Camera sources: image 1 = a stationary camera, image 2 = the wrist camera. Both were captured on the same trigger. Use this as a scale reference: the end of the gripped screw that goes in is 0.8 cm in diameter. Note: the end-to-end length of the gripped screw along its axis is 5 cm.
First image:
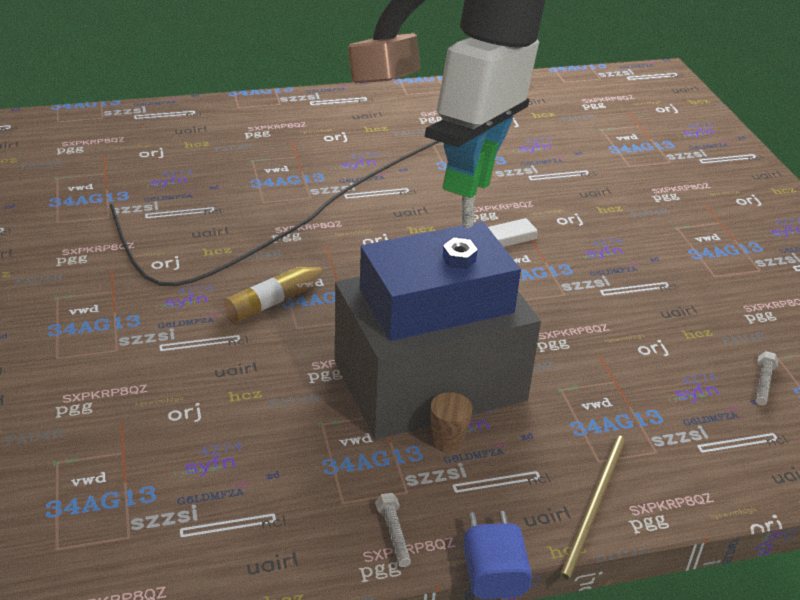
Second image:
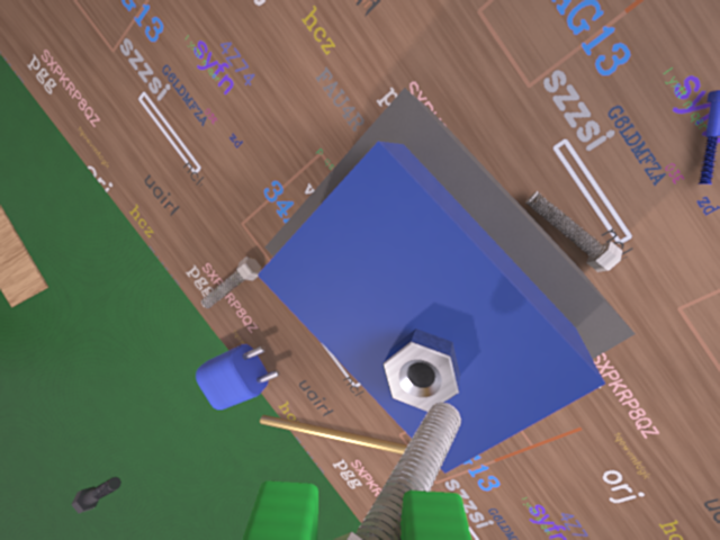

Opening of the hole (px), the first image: (460,247)
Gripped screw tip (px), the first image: (467,223)
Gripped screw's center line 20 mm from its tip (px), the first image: (468,201)
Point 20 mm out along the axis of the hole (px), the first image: (462,221)
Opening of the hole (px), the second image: (419,378)
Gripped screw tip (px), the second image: (445,415)
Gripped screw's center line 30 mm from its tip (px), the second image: (396,509)
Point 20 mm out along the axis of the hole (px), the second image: (407,423)
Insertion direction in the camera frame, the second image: [0.28, -0.28, 0.92]
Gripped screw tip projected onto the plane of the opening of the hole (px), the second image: (449,385)
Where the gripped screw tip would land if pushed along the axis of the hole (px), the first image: (465,241)

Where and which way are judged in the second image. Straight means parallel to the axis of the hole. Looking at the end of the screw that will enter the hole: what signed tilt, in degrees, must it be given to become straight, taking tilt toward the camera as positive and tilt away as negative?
-2°

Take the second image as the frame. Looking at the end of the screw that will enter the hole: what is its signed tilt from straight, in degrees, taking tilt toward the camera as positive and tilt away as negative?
2°

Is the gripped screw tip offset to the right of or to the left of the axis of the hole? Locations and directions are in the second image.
Right

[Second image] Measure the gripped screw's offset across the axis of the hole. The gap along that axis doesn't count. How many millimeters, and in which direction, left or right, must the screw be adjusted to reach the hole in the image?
8 mm, left

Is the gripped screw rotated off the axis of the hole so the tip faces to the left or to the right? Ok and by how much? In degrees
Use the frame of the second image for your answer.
Right, 12°
